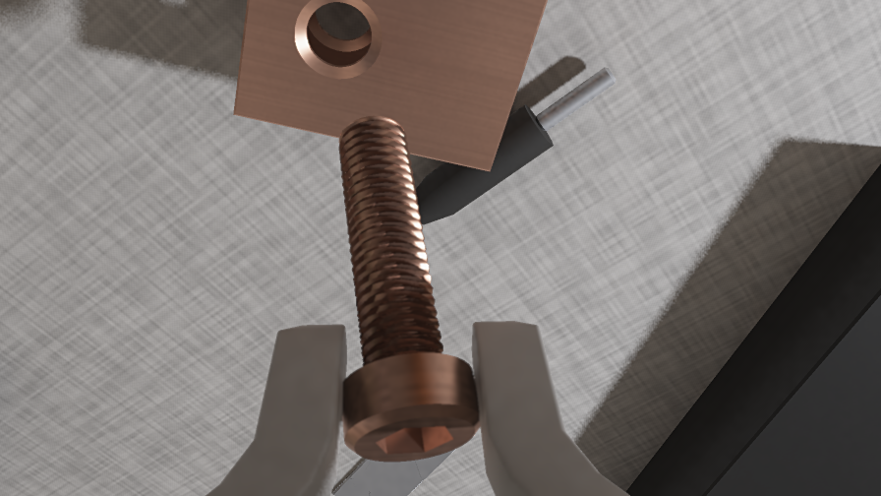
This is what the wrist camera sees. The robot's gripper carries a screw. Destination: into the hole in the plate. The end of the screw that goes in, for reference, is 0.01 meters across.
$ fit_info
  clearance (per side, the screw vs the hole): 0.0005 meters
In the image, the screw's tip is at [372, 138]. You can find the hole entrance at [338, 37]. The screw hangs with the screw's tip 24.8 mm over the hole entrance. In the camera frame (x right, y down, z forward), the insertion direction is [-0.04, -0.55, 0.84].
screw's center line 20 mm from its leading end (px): [388, 252]
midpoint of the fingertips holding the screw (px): [409, 338]
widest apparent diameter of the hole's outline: 68 px
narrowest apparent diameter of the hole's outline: 63 px
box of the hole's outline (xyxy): [305, 3, 371, 68]
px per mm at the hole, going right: 6.1
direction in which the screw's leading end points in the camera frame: [-0.15, -0.82, 0.55]
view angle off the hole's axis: 17.6 degrees
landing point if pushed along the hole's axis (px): [376, 78]

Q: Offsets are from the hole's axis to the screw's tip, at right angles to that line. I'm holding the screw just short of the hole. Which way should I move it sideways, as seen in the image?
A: Left.

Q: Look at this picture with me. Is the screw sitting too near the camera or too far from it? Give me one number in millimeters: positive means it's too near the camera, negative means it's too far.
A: -5.8 mm

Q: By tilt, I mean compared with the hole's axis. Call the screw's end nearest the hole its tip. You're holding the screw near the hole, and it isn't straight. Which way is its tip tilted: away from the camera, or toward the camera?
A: toward

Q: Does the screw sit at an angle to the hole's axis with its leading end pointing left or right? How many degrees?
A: 11.0 degrees left
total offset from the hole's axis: 9.4 mm
